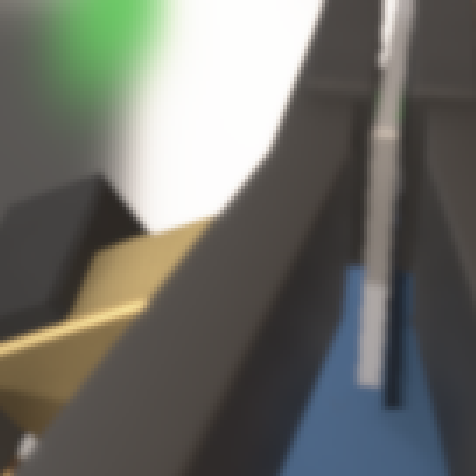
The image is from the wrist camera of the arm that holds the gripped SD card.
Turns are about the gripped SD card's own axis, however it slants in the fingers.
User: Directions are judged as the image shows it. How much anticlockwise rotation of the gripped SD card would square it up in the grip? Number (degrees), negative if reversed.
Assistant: 2.5

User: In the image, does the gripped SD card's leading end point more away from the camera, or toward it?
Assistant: Away

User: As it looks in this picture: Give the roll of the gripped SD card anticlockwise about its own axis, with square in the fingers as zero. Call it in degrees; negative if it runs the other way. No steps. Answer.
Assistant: -2.5

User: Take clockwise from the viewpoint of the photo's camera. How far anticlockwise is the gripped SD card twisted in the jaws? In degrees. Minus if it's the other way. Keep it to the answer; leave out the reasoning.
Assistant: -2.5
